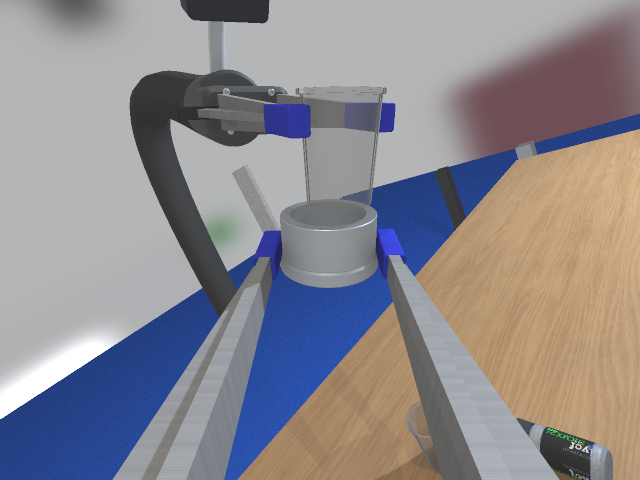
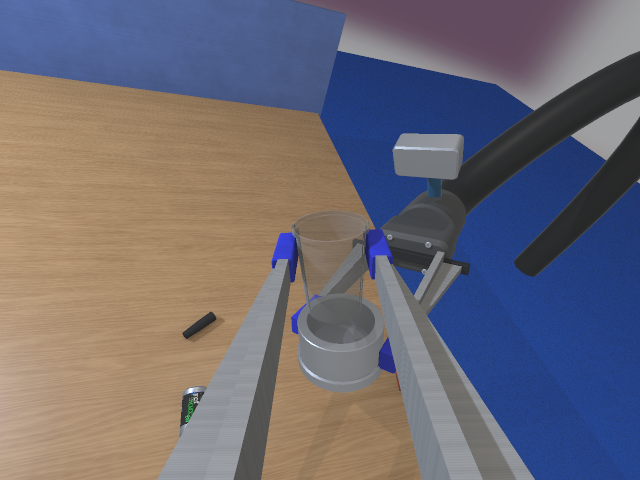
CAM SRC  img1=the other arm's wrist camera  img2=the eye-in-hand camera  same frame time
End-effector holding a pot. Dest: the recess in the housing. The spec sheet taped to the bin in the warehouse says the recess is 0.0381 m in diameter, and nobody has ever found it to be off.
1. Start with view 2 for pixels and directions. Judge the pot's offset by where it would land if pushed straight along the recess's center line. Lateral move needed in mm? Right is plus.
3 mm
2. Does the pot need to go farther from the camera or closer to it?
Closer to the camera, by 5 mm.
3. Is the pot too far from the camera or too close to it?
Too far from the camera, by 5 mm.
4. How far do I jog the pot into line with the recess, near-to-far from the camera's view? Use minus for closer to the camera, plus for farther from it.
-5 mm
